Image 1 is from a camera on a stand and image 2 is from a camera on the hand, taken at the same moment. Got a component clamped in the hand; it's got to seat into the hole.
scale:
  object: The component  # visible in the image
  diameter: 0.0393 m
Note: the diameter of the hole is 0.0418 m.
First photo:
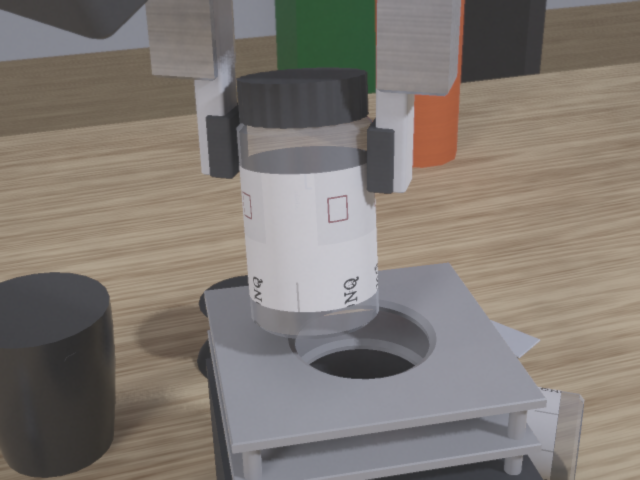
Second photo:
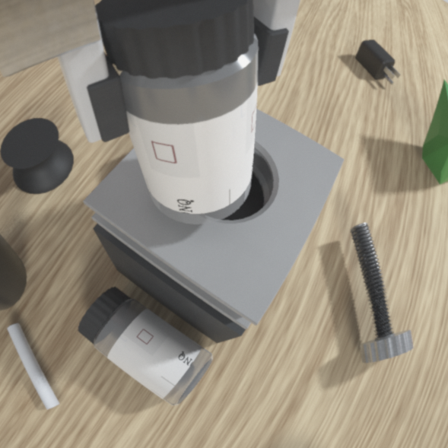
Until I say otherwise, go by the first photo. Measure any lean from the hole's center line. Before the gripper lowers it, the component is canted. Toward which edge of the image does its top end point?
Left
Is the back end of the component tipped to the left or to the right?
left
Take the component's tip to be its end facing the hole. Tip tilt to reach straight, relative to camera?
10° away from the camera.
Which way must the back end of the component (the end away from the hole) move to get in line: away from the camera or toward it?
Toward it
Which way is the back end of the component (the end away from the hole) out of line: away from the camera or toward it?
Away from the camera
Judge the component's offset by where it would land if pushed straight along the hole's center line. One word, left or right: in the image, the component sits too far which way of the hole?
left
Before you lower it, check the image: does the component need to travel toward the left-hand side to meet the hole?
No
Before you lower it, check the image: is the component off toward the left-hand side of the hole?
Yes
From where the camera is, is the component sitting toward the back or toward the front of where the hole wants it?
back
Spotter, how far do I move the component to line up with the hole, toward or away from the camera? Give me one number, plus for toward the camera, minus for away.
+2.0 mm
